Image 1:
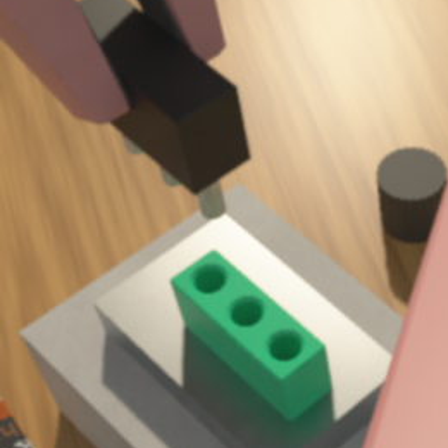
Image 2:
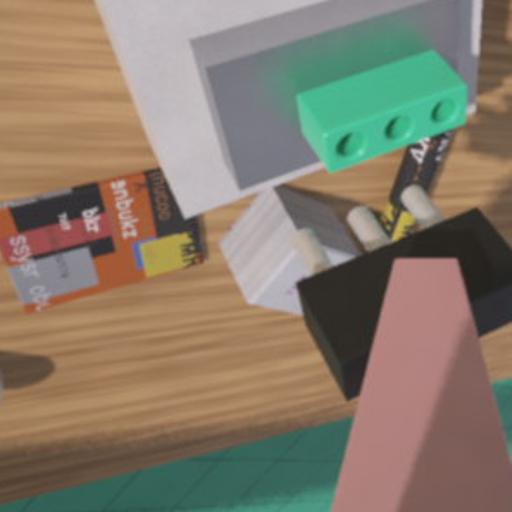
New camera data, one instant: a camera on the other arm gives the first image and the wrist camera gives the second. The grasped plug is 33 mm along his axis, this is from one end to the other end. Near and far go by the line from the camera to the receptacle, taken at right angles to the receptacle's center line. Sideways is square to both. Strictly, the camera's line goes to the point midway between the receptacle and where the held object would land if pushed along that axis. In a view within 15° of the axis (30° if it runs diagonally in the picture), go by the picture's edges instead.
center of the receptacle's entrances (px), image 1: (246, 311)
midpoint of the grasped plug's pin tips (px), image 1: (175, 177)
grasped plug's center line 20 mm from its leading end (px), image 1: (155, 104)
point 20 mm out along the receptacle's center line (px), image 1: (230, 251)
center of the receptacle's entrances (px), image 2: (399, 129)
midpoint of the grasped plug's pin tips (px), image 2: (358, 215)
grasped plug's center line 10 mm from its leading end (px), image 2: (380, 248)
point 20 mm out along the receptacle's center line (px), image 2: (442, 184)
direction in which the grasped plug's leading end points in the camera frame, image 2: [-0.49, -0.66, 0.56]
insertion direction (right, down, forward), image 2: [-0.50, -0.67, 0.55]
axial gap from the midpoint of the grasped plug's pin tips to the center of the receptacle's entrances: 22 mm
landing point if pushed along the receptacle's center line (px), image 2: (314, 148)
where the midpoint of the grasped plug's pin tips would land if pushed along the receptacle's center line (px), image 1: (195, 247)
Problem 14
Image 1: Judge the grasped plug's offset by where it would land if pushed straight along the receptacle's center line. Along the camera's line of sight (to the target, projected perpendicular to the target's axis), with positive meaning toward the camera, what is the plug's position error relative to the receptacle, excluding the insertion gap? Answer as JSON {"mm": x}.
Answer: {"mm": -20}
